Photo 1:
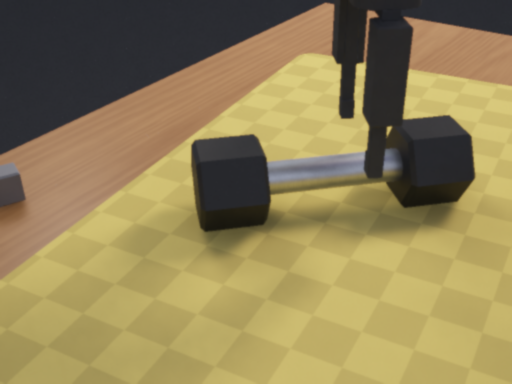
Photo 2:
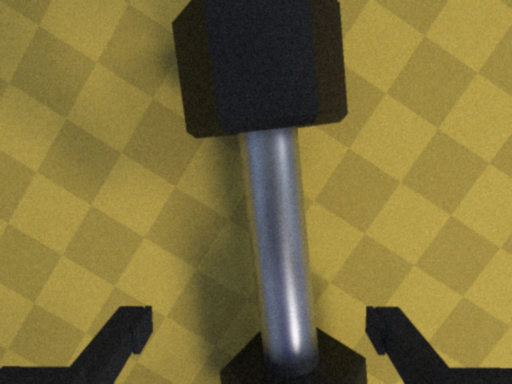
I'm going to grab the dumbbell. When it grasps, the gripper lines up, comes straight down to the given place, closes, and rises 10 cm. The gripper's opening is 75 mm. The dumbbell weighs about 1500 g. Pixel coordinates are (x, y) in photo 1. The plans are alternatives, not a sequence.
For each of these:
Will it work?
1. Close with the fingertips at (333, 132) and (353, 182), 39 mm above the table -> No.
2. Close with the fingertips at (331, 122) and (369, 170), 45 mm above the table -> No.
